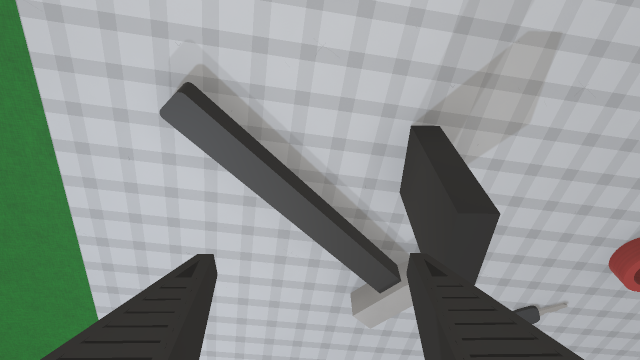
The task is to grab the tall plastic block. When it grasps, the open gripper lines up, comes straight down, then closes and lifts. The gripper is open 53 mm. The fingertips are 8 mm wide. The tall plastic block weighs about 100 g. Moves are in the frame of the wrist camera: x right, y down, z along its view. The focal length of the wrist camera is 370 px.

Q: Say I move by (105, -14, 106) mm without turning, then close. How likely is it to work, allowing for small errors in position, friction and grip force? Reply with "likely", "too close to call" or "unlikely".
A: unlikely

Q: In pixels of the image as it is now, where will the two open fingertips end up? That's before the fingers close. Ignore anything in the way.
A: (455, 195) and (548, 195)

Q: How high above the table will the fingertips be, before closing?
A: 66 mm

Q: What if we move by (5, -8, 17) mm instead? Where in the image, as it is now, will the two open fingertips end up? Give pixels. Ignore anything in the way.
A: (247, 228) and (412, 228)

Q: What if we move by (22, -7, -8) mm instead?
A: (295, 242) and (503, 241)
